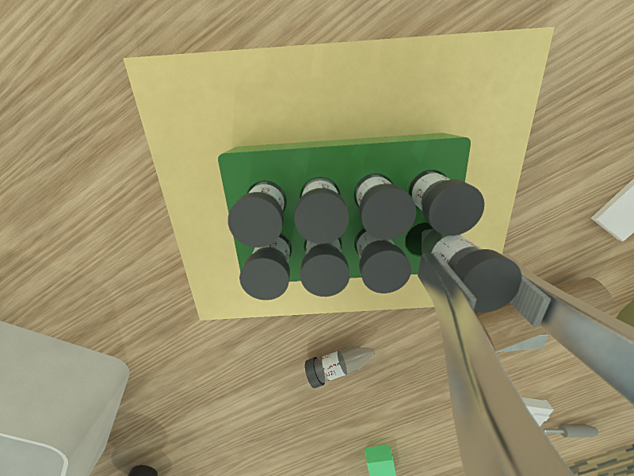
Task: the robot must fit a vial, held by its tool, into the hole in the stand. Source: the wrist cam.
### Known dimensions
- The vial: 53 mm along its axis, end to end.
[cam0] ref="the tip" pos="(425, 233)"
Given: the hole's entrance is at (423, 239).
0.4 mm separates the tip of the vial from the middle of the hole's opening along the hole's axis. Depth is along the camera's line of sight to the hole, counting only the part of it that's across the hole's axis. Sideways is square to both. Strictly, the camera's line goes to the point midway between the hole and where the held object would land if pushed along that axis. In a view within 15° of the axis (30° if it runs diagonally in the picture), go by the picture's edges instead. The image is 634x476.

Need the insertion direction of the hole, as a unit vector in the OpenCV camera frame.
[-0.01, -0.41, 0.91]

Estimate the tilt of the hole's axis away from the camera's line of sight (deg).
32.2°

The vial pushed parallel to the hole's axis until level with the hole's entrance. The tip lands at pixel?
(425, 233)

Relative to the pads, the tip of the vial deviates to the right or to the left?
Left

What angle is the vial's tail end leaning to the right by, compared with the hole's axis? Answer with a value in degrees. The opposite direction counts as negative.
5.2

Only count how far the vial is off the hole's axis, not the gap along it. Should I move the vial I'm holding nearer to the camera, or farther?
I should move it farther.

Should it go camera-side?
No.
